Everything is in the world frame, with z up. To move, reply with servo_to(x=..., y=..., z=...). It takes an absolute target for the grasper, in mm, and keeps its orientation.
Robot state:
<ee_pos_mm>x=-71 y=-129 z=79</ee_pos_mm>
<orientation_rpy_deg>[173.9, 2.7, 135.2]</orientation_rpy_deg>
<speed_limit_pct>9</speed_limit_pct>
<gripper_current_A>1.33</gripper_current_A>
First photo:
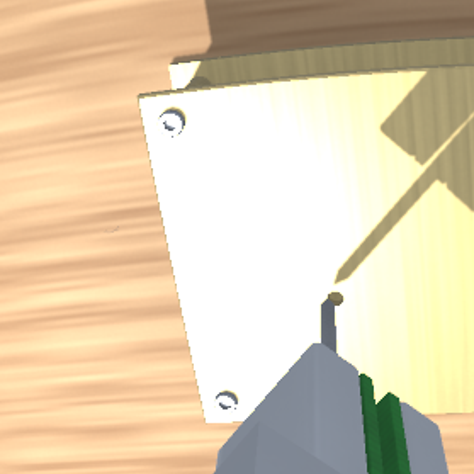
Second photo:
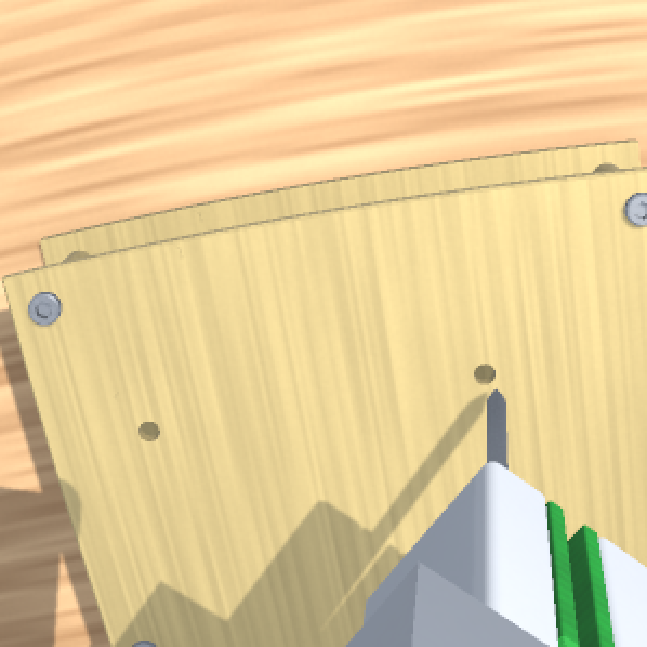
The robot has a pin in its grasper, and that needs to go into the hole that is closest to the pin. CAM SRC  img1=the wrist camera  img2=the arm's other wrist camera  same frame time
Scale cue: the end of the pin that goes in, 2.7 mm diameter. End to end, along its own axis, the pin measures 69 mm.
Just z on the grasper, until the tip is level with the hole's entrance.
servo_to(x=-71, y=-129, z=76)
